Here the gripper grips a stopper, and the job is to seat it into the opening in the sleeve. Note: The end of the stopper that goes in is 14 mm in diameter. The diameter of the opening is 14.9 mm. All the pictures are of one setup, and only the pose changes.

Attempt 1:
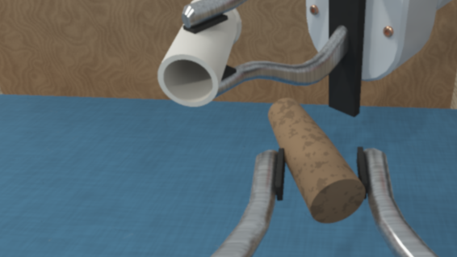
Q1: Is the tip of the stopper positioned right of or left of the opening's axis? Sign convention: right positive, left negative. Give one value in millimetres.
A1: 30.7
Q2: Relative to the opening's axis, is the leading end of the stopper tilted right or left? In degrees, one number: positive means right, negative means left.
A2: -21
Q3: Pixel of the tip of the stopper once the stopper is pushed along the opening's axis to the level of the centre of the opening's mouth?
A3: (285, 105)
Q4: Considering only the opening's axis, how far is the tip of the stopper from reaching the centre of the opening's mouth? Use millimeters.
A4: 3.9 mm

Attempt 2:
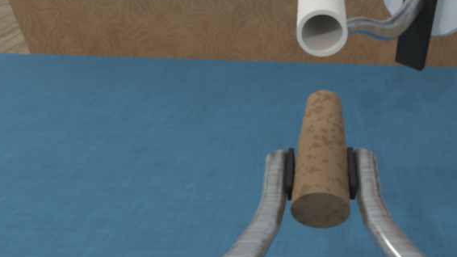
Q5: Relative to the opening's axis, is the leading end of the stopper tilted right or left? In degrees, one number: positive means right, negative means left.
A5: 2
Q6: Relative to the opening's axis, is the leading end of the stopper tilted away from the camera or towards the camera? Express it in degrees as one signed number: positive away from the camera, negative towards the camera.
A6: -1
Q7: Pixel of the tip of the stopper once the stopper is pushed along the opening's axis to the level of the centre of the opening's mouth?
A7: (322, 47)
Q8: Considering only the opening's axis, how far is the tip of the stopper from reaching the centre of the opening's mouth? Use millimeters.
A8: 33.3 mm

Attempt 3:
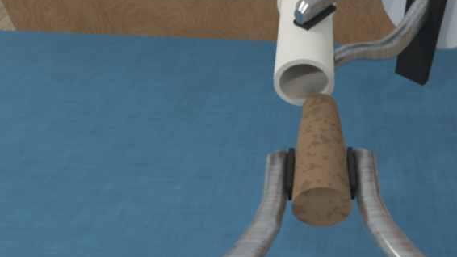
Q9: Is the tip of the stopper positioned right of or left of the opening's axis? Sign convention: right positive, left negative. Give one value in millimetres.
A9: 5.0
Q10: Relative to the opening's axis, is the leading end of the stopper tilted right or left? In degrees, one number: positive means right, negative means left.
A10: 0
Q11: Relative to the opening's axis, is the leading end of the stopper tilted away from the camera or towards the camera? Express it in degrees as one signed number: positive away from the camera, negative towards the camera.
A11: 8
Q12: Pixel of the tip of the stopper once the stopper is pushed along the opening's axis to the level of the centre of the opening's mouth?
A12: (320, 105)
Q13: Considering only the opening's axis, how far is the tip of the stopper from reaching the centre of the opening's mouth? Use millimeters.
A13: 0.9 mm

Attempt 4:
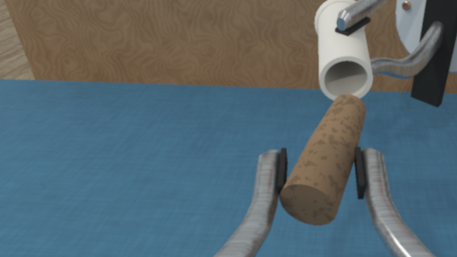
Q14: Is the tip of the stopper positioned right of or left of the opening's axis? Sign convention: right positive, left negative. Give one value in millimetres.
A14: 0.2
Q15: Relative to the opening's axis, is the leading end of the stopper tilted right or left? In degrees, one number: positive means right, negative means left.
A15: 18
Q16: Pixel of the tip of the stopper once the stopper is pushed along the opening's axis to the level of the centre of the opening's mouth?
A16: (346, 80)
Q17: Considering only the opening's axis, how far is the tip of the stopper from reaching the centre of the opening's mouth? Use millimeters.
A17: 15.9 mm

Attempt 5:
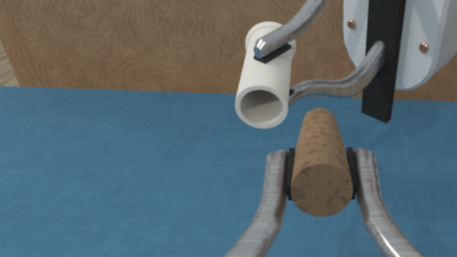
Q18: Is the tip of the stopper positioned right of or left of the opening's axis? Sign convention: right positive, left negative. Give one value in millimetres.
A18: 19.7
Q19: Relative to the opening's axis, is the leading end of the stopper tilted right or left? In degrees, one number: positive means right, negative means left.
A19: 1
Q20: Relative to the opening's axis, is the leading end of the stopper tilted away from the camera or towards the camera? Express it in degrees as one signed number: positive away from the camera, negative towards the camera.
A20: 15
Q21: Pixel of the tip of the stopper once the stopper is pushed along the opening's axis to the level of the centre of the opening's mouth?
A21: (319, 102)
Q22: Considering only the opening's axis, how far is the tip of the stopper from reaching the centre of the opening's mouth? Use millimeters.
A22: 11.5 mm

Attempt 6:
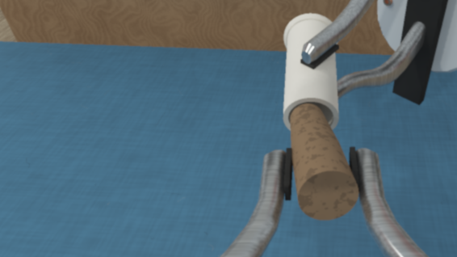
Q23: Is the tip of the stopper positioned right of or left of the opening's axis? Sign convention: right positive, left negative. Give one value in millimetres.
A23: -1.3
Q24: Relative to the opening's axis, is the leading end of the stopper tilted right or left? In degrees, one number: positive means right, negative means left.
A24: -8
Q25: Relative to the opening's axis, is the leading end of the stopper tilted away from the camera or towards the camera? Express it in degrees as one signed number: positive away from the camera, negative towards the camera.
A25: 19
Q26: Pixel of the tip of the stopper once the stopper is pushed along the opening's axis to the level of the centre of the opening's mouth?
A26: (306, 114)
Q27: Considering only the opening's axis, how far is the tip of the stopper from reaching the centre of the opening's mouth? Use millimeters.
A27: 2.0 mm

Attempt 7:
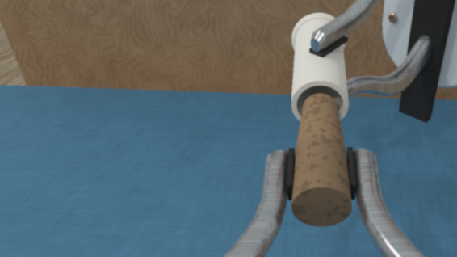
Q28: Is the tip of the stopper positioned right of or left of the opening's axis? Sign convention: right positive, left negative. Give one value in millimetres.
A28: 0.0
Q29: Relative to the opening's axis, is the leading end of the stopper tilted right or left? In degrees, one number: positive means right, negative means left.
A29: 0
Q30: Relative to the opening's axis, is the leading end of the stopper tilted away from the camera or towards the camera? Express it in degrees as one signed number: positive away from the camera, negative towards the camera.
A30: 0
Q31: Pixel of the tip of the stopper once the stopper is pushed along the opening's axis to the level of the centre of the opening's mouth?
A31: (319, 105)
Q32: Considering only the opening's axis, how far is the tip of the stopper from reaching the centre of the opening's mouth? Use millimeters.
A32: 1.2 mm
